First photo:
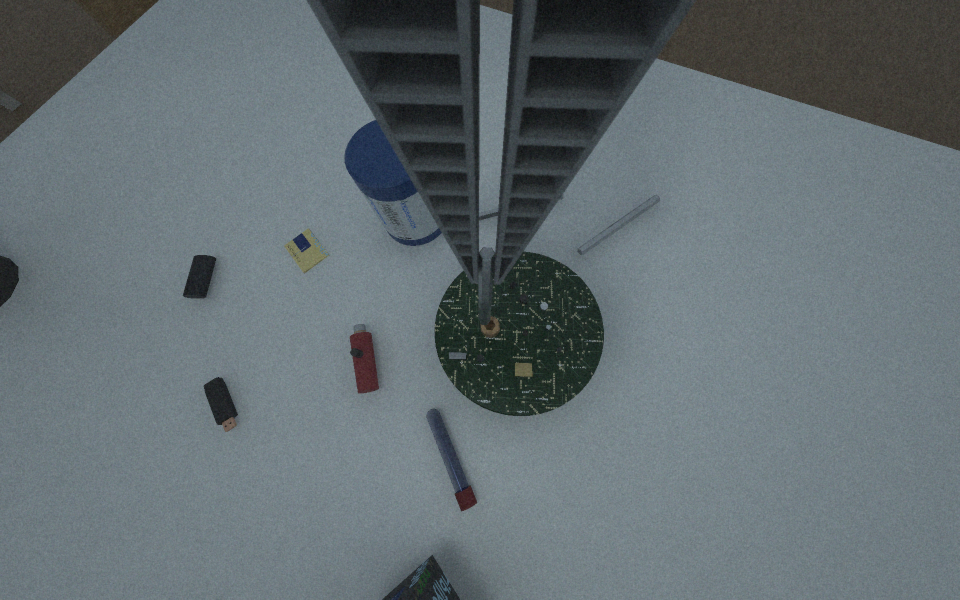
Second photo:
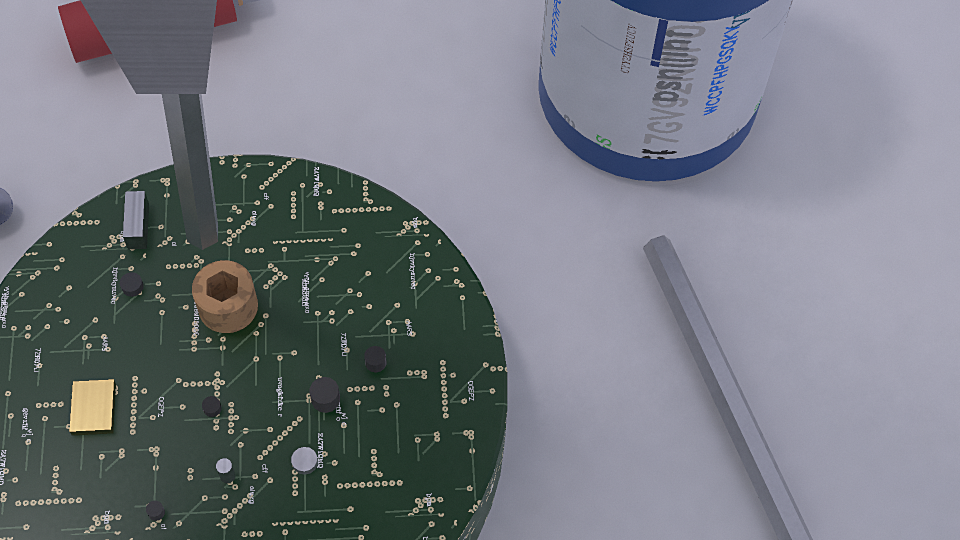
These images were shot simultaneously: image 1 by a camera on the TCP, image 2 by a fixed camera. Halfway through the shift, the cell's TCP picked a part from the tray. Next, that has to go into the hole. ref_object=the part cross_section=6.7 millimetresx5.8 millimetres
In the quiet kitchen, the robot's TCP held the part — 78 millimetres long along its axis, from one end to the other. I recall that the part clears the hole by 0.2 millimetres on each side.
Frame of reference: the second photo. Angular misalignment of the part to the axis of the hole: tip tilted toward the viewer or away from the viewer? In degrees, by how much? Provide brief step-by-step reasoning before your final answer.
Tip at (202, 234)
50 mm back along its center line: (183, 102)
If it were straight, that would be at (157, 84)
The difference has a component of 22.4 px toward the viewer
At about 5.05 px/mm, that's 22.4 / 5.05 = 4.4 mm
Its rear end leans asin(4.4 / 50) = 5° that way, so its tip points away from the viewer
So: Away, 5°

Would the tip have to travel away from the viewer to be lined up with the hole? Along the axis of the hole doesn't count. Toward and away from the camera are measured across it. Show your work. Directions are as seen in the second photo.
The second photo: tip at (202, 234), hole at (222, 286)
The first photo: tip at (484, 320), hole at (489, 325)
Let g be the gap along the axis, d the offset away from the second photo's camera, and s the offset to the right in the second photo
s ≈ -0.7 mm
In the second photo it looks 10.5 mm out along the axis: 0.48 g + 0.88 d = 10.5
In the first photo it looks -2.6 mm across the axis (right is positive): -1.0 d - 0.06 s = -2.6
Solving: g = 17.0 mm, d = 2.6 mm
So: No

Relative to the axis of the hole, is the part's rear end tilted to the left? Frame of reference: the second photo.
No
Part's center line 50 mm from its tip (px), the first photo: (485, 284)
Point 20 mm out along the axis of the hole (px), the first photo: (488, 317)
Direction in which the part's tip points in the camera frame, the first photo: [0.00, 0.39, 0.92]
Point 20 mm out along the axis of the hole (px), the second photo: (207, 237)
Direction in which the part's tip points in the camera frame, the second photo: [-0.10, 0.41, 0.91]
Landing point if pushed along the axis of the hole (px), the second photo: (215, 276)
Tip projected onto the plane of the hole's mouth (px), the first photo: (486, 327)
